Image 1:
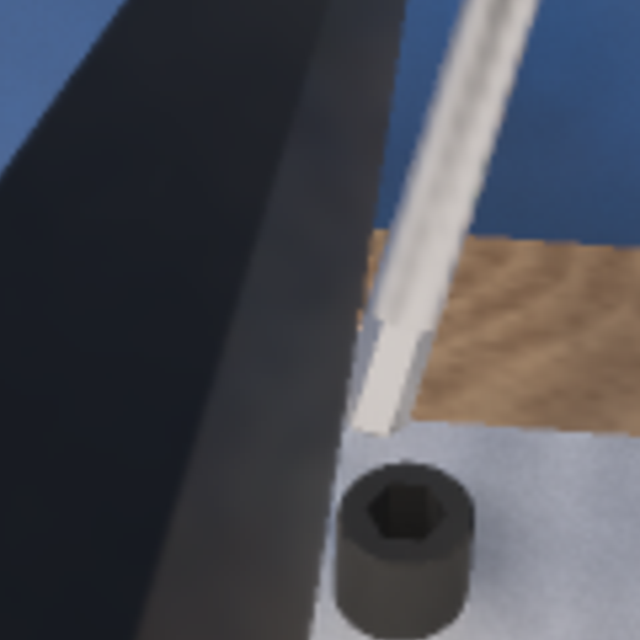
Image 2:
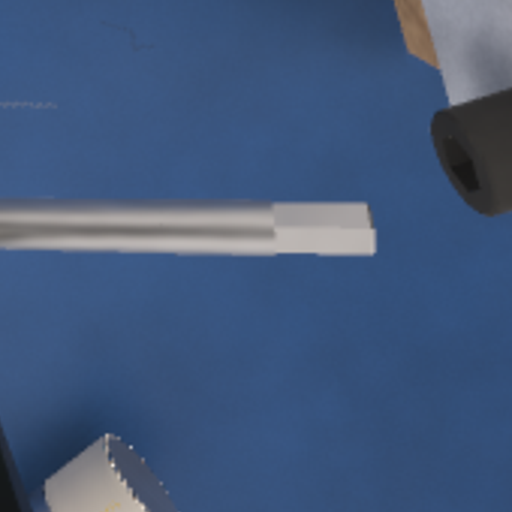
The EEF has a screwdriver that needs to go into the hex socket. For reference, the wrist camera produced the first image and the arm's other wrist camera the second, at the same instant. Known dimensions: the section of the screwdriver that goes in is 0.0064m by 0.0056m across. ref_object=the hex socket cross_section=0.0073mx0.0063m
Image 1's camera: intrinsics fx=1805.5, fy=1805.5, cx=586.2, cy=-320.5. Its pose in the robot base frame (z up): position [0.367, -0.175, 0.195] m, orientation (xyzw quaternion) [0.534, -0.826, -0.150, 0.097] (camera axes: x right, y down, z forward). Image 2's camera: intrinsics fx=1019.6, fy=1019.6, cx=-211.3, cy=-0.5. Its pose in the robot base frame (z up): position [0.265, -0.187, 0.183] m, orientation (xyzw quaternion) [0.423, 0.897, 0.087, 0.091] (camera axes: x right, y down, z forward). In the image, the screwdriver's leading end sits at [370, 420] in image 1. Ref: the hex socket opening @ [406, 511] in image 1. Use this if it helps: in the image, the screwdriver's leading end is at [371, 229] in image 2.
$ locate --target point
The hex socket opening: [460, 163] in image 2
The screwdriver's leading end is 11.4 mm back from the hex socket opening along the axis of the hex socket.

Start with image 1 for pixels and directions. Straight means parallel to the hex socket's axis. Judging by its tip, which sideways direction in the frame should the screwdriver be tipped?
Right

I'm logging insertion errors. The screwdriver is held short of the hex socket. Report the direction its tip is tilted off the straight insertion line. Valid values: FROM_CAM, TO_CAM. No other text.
TO_CAM

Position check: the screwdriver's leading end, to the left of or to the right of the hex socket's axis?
left
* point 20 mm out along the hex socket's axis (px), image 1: [420, 330]
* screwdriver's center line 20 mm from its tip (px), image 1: [437, 204]
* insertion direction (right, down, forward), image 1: [-0.09, 0.93, 0.35]
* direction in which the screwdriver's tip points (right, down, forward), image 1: [-0.30, 0.95, 0.07]
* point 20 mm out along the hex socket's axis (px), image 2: [279, 218]
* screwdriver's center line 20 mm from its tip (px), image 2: [181, 226]
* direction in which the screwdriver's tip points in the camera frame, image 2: [0.92, -0.07, -0.38]
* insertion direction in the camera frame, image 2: [0.93, -0.34, -0.17]
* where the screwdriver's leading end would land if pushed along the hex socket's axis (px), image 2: [476, 198]
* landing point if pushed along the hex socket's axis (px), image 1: [363, 521]
